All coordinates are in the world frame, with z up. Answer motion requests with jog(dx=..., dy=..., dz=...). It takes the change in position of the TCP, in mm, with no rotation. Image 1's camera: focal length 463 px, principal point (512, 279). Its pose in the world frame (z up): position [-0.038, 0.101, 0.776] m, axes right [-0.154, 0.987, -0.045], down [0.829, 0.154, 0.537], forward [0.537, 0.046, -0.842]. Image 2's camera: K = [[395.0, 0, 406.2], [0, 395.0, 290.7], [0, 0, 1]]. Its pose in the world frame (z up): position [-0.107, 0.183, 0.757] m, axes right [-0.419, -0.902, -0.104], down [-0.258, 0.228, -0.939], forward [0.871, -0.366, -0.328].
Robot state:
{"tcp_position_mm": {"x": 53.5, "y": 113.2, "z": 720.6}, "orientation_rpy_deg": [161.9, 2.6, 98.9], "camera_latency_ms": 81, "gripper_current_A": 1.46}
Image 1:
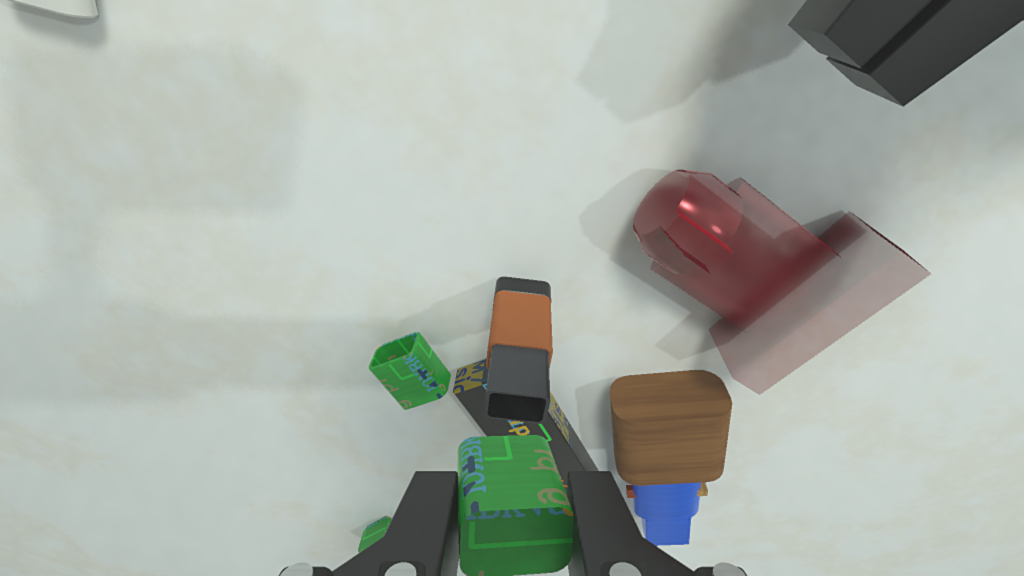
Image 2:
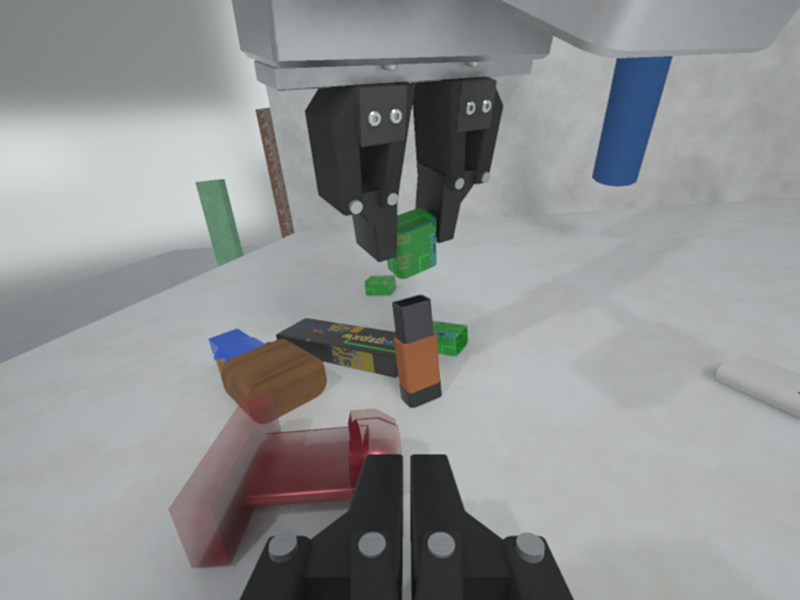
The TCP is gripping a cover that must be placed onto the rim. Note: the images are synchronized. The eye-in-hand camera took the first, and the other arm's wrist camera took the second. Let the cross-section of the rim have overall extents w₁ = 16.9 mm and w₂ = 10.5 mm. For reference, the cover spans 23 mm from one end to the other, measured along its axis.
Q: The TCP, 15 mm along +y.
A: jog(dx=0.0, dy=15.0, dz=0.0)
